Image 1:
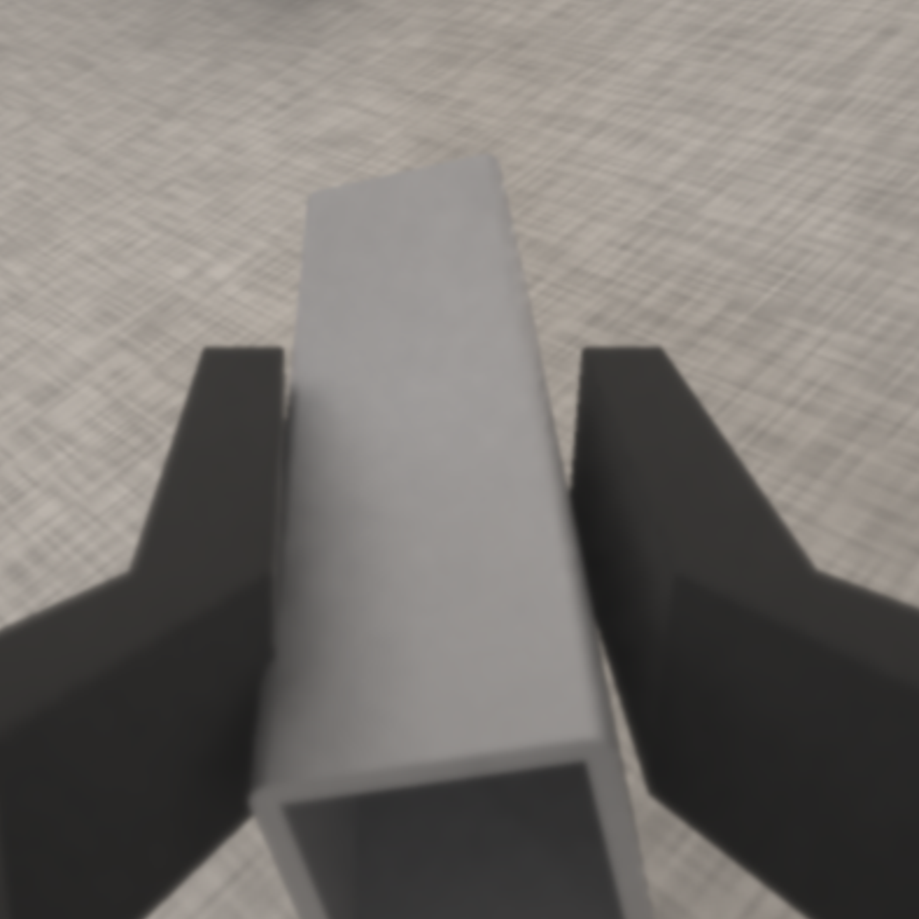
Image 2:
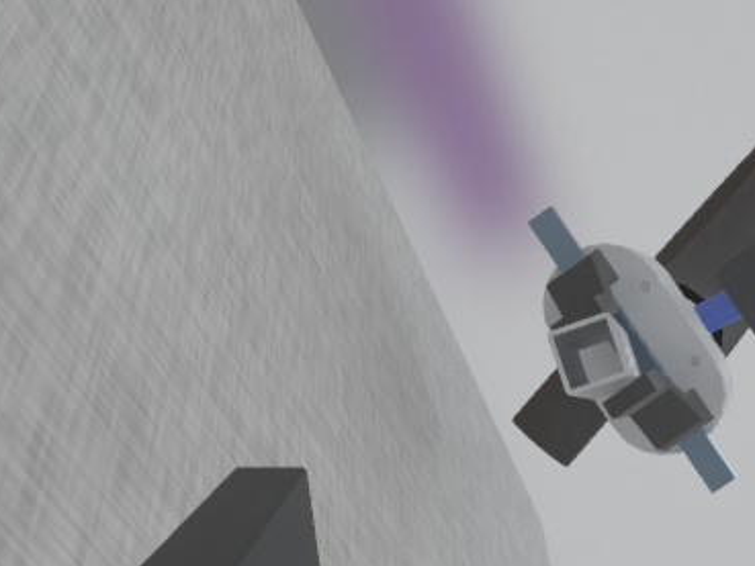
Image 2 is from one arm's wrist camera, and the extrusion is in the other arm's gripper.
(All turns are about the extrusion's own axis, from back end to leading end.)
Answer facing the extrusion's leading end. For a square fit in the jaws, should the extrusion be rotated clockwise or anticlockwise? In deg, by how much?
15 deg anticlockwise
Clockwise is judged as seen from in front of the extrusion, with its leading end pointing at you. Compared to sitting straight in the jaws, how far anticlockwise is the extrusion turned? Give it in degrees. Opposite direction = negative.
-15
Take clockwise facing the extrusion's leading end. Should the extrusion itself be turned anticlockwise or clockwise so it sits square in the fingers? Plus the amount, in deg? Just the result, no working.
15 deg anticlockwise
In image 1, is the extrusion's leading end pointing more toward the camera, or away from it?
Away
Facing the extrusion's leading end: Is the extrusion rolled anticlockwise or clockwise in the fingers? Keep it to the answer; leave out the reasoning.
Clockwise
